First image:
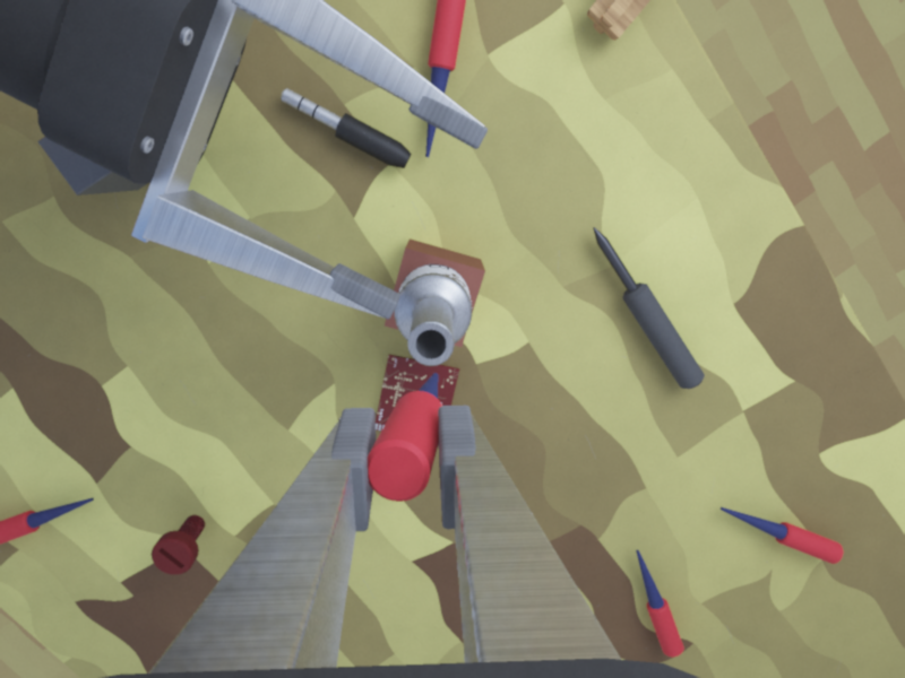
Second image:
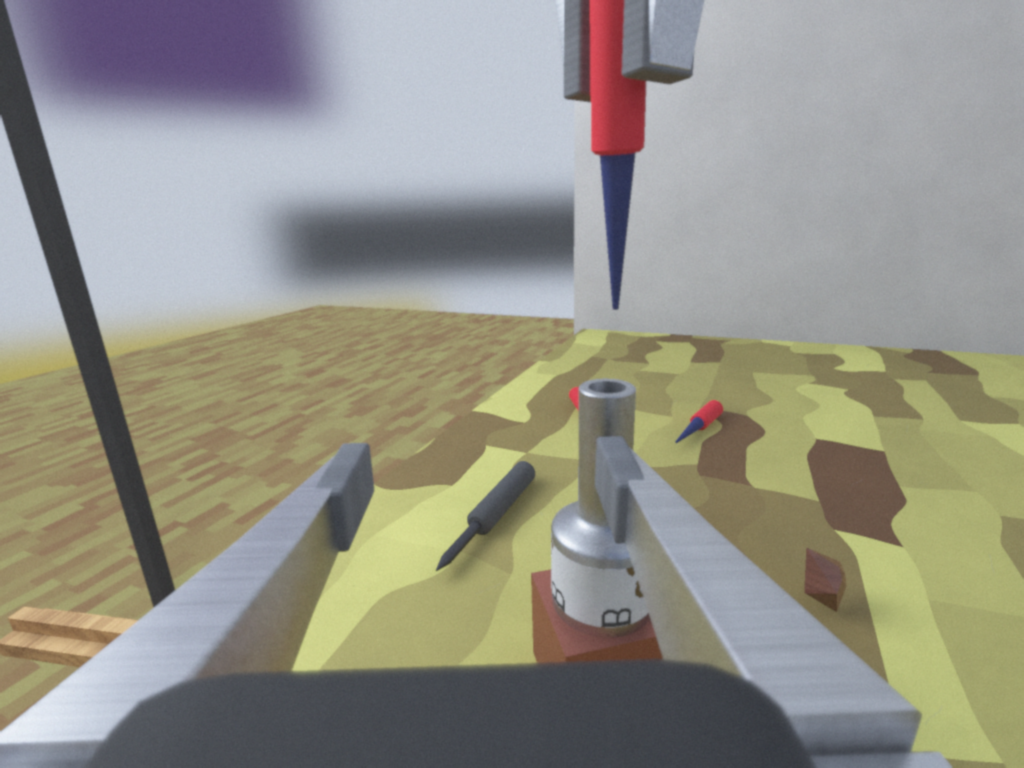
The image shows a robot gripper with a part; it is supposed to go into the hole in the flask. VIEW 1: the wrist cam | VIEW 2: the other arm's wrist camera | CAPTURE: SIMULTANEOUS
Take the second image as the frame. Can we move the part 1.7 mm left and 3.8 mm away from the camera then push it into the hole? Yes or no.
No. That move goes the wrong way. Tilt the part's back end 7° away from the camera, pivoting on its tip. Move the part 1.7 mm left and 3.8 mm toward the camera. Then push it straight in.
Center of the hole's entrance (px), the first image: (431, 344)
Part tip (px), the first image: (435, 375)
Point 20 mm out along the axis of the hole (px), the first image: (429, 362)
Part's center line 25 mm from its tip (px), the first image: (426, 398)
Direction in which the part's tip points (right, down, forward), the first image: [0.09, -0.19, 0.98]
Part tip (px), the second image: (615, 308)
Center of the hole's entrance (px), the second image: (607, 387)
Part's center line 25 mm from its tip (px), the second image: (616, 215)
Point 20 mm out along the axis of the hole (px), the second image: (608, 317)
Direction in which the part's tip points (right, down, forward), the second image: [0.07, 0.90, 0.43]
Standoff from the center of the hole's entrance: 21.7 mm
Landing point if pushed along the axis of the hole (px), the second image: (613, 382)
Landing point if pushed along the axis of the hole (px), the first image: (436, 354)

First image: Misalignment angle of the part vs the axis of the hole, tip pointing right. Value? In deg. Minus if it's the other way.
5
